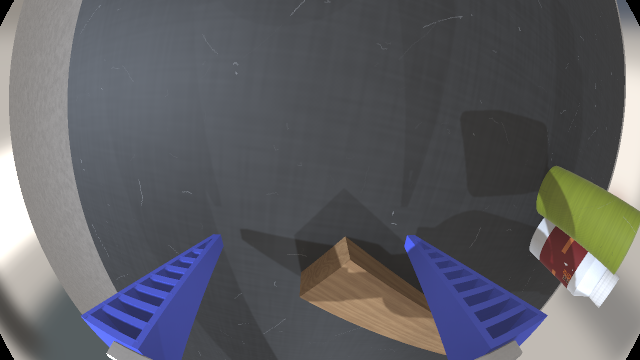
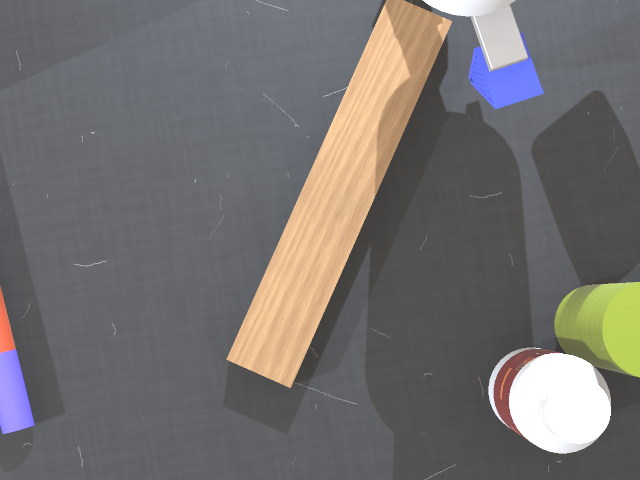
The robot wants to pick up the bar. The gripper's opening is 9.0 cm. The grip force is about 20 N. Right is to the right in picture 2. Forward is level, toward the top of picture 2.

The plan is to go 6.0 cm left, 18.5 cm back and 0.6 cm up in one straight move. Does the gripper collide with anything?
Yes.
